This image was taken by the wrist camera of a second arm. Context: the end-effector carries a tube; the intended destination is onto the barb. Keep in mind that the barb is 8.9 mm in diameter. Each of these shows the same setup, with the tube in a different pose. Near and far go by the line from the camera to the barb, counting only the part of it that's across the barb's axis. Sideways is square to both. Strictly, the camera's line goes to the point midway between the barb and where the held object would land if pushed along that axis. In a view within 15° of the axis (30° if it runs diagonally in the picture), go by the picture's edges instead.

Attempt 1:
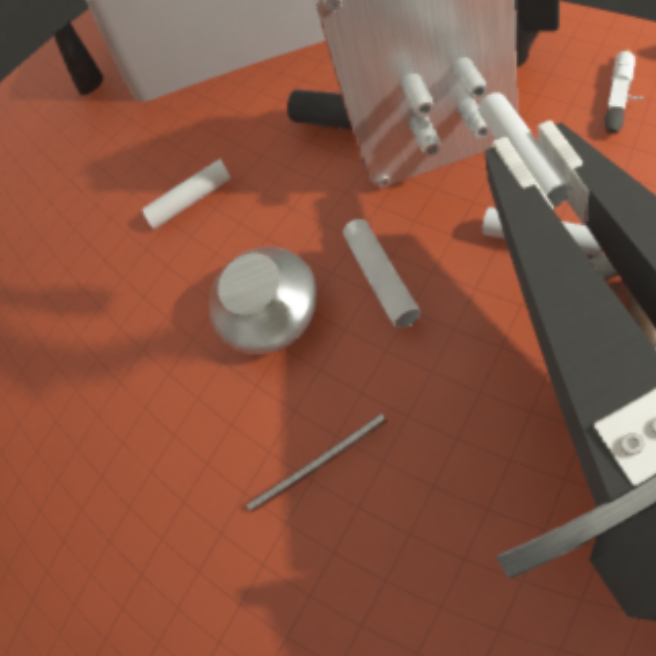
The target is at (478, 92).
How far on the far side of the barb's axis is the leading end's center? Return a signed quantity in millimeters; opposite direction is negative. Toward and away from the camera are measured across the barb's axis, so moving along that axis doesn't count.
2
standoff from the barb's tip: 7 mm

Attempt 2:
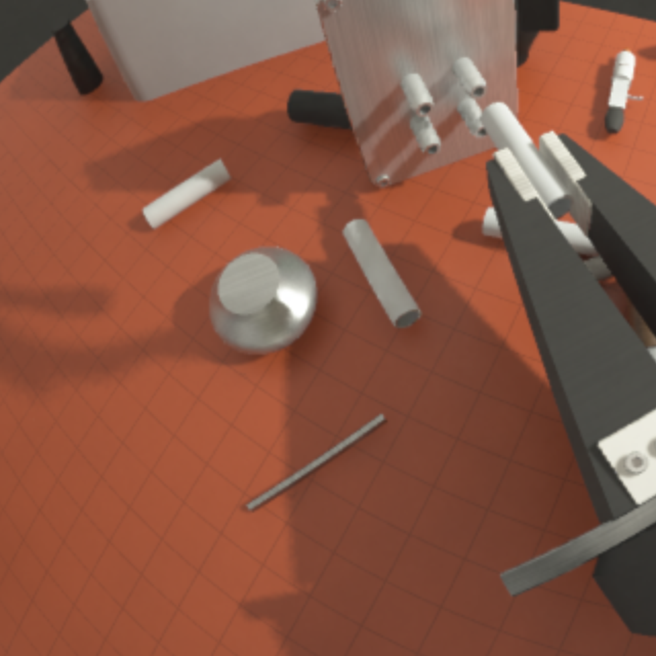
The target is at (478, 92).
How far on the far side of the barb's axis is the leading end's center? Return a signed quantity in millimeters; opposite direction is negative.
3
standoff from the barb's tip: 11 mm

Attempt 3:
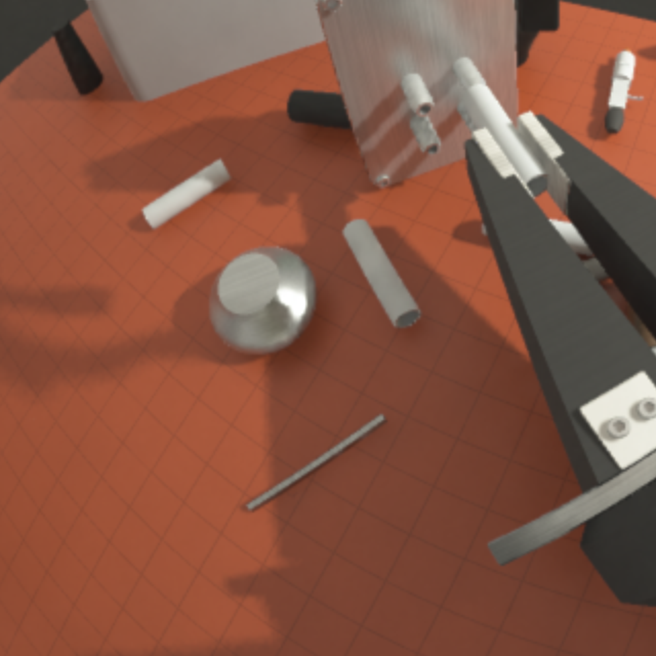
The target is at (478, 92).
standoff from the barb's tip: 1 mm

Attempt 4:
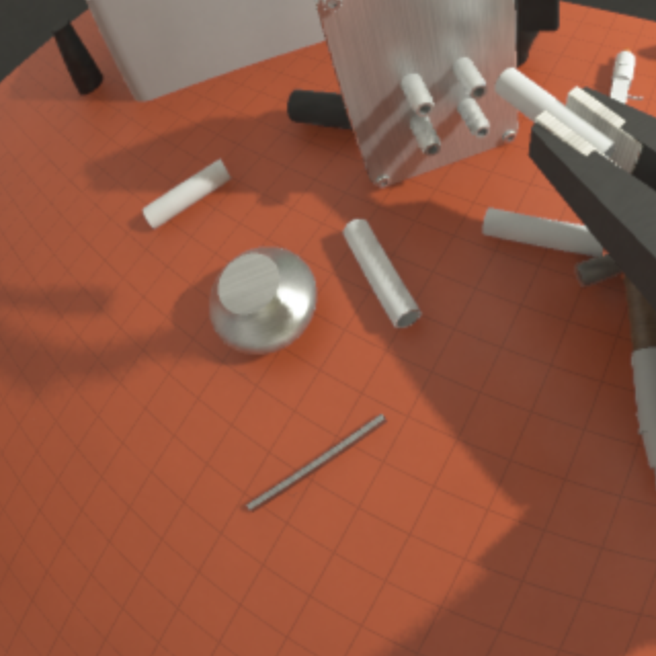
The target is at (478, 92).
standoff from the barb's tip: 3 mm

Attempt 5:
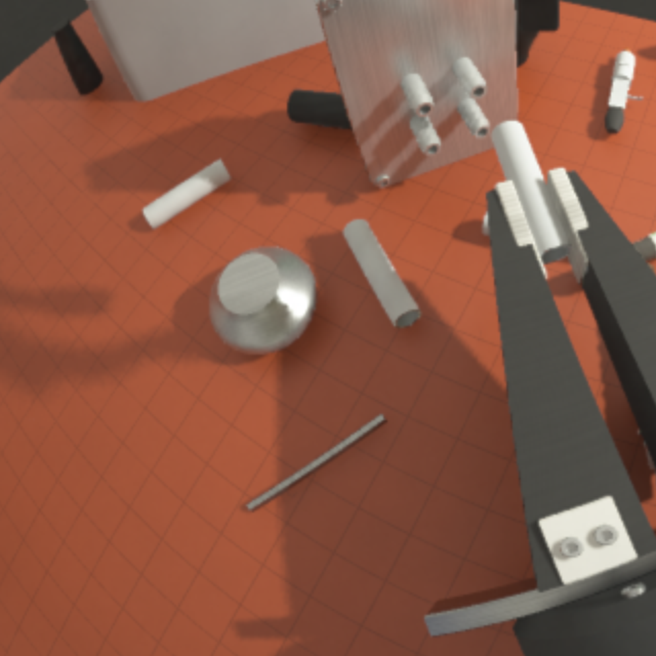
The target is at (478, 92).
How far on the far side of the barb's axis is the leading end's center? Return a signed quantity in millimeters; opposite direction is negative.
-2
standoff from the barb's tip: 25 mm

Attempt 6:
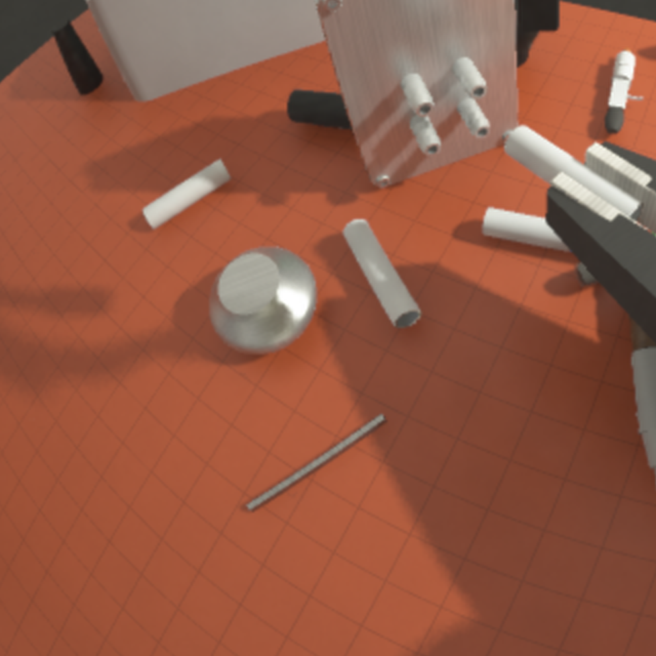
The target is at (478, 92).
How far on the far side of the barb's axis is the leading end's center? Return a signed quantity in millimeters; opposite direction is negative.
-1
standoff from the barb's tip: 30 mm
